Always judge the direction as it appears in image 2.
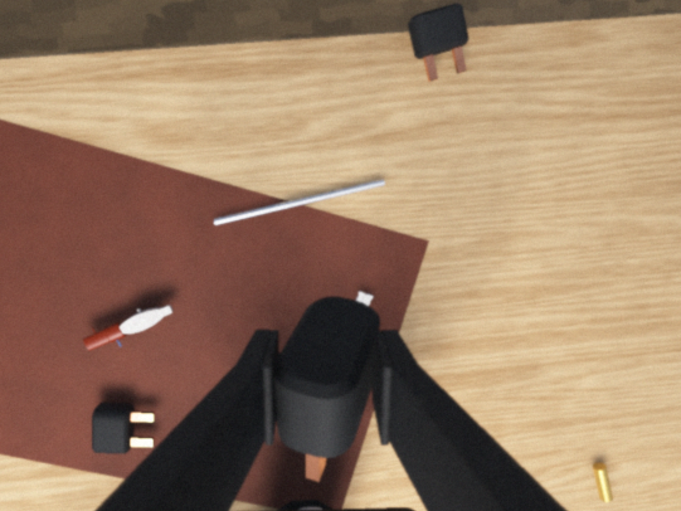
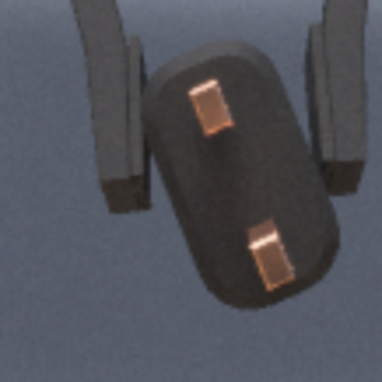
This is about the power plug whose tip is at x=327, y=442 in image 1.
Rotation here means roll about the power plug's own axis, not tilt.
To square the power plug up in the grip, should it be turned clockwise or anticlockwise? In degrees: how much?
19 degrees clockwise
